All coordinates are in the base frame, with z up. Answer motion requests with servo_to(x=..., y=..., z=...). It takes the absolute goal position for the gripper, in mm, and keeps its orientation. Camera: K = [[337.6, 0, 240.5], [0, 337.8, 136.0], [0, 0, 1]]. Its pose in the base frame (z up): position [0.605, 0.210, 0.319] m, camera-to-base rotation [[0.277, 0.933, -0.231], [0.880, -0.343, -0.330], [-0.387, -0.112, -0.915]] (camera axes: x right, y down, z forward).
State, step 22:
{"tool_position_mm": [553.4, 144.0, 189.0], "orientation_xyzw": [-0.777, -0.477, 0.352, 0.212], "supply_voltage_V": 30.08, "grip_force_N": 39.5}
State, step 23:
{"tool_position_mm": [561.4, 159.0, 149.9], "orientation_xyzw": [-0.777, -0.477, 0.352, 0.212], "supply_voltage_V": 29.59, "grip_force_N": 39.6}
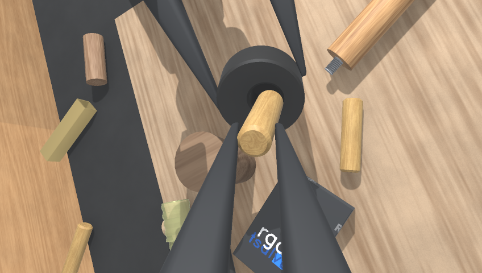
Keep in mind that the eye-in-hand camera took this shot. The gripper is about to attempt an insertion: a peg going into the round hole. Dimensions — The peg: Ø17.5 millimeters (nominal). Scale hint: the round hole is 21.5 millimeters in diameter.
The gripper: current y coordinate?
159.0 mm

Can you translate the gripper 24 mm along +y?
servo_to(x=561.4, y=183.0, z=149.9)

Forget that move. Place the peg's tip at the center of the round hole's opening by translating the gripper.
servo_to(x=558.3, y=156.5, z=150.1)
